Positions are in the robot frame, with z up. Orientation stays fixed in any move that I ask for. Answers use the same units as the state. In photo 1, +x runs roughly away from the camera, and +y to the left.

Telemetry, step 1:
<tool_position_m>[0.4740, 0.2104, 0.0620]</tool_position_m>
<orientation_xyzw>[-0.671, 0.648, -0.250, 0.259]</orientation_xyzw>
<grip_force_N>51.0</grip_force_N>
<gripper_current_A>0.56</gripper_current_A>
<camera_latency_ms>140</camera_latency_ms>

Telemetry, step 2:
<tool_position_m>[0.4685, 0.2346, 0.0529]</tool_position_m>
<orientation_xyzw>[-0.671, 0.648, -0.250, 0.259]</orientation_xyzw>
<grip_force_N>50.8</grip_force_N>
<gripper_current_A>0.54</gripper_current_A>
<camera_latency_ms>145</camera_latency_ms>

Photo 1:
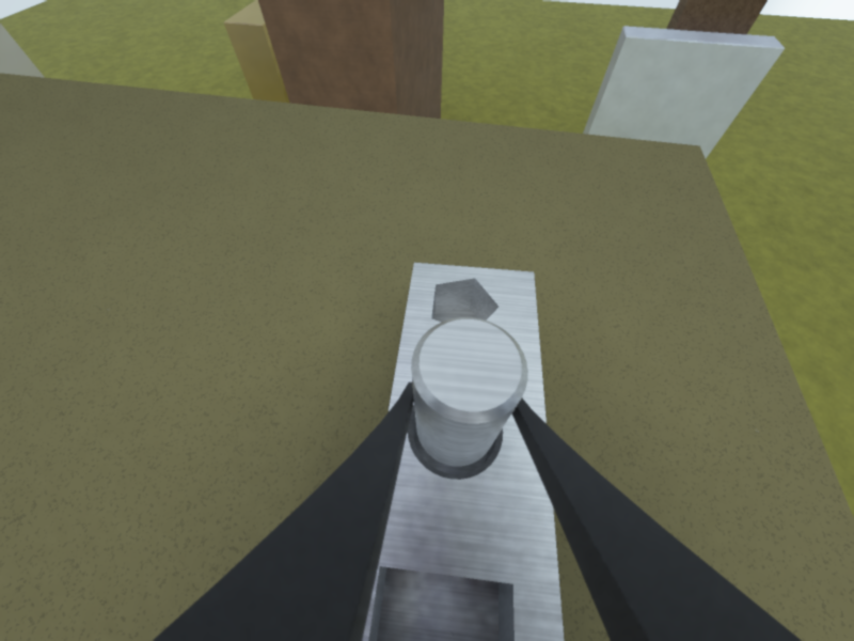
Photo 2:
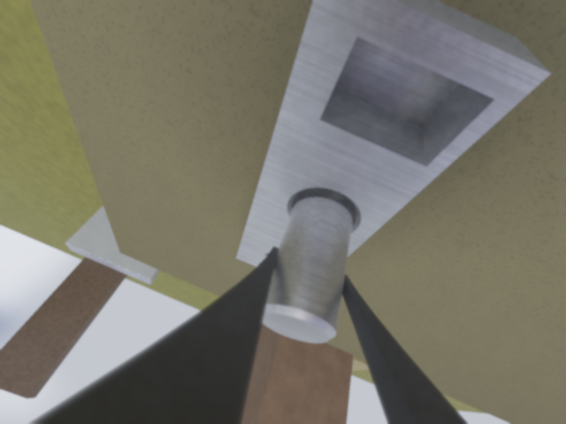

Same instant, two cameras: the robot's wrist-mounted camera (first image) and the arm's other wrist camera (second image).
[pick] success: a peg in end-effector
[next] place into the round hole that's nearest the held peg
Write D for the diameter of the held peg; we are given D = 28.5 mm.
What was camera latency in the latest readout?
145 ms
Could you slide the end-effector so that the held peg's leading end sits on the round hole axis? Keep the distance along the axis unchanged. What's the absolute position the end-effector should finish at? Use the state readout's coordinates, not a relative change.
[0.4681, 0.2347, 0.0529]
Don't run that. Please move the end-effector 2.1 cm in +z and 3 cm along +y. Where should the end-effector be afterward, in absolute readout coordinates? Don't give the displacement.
[0.4685, 0.2646, 0.0739]
